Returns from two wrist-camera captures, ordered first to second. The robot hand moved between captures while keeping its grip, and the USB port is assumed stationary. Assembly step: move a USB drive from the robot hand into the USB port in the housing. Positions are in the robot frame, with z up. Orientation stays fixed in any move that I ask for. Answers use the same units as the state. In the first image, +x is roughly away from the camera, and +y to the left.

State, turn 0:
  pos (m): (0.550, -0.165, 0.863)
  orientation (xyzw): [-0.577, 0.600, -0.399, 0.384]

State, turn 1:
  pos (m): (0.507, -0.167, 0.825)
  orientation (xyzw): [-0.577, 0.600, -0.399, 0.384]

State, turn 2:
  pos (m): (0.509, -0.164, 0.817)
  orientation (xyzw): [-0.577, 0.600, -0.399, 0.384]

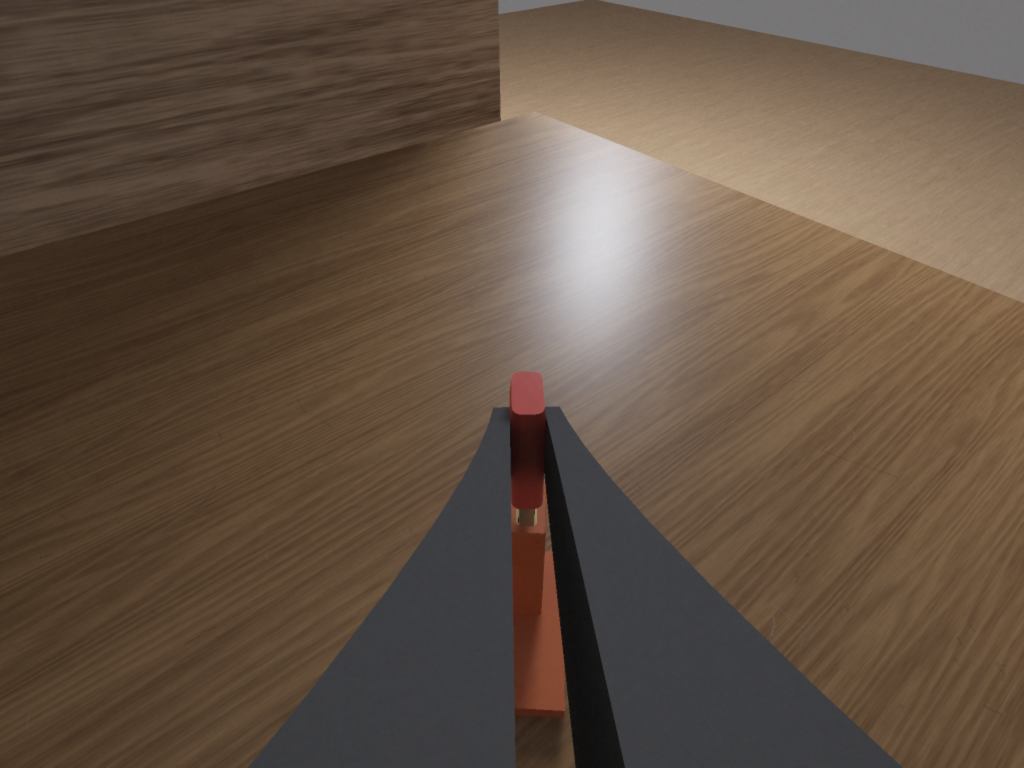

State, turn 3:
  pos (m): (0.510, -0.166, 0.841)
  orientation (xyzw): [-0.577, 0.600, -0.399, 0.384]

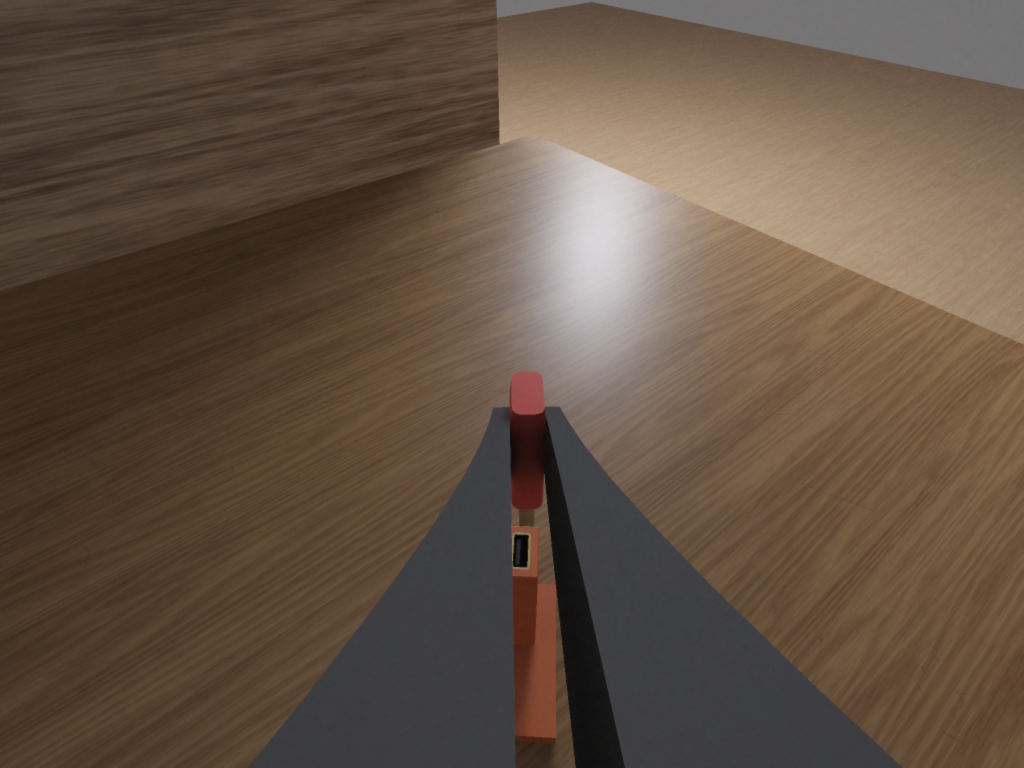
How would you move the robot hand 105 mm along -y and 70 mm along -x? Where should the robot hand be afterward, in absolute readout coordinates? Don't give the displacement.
(0.440, -0.271, 0.841)
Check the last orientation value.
[-0.577, 0.600, -0.399, 0.384]
